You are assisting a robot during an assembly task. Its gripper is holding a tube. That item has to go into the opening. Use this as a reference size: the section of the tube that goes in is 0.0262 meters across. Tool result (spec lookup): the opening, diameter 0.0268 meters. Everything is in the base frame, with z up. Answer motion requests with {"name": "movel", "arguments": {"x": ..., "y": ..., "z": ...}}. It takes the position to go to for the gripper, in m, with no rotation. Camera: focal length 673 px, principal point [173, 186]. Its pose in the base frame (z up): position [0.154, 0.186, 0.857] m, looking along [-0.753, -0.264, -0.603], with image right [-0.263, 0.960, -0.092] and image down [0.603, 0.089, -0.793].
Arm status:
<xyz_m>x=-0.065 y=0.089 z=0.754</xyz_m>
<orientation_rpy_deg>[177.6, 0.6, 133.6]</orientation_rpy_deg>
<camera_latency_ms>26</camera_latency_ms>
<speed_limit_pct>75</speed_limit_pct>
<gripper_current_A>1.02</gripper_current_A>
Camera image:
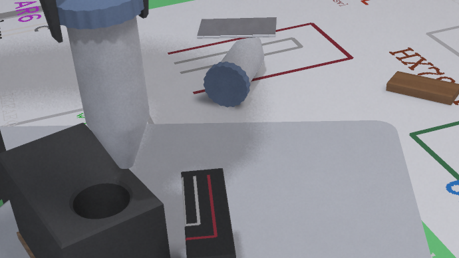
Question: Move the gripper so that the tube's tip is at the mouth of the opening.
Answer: {"name": "movel", "arguments": {"x": -0.072, "y": 0.071, "z": 0.728}}
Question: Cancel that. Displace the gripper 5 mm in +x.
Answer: {"name": "movel", "arguments": {"x": -0.060, "y": 0.089, "z": 0.754}}
